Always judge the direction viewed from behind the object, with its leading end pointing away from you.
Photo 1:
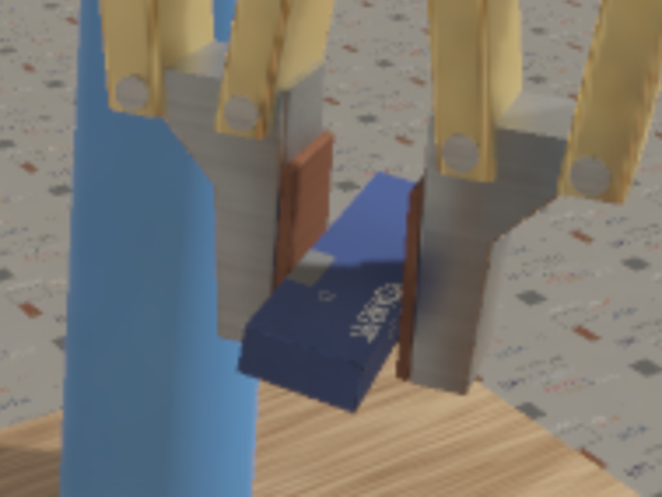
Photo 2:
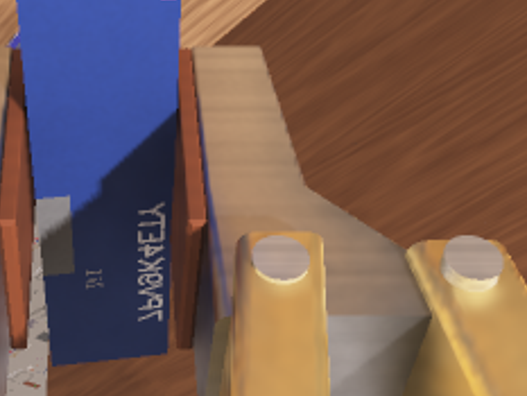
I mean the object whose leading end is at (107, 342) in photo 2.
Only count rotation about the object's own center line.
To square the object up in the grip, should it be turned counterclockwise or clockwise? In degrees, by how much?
6.5 degrees clockwise

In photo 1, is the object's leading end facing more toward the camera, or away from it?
Toward

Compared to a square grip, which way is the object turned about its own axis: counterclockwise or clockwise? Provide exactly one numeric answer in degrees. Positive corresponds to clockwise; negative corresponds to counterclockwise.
-6.5
